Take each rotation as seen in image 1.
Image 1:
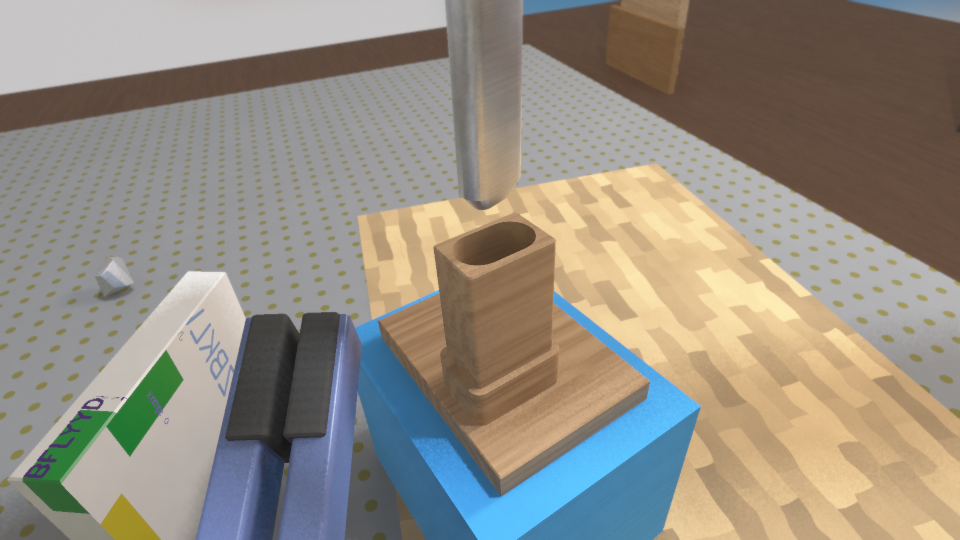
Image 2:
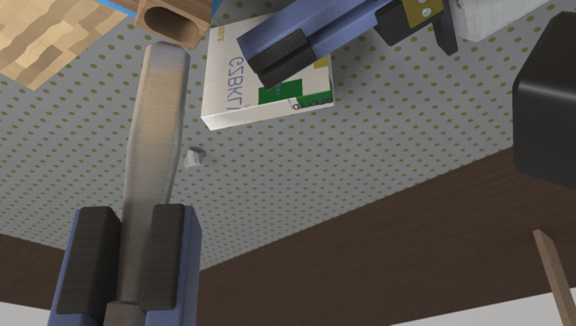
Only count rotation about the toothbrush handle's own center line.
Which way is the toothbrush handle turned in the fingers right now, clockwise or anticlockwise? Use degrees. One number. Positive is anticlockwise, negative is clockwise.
-20

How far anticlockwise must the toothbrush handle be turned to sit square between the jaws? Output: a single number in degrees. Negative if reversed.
20
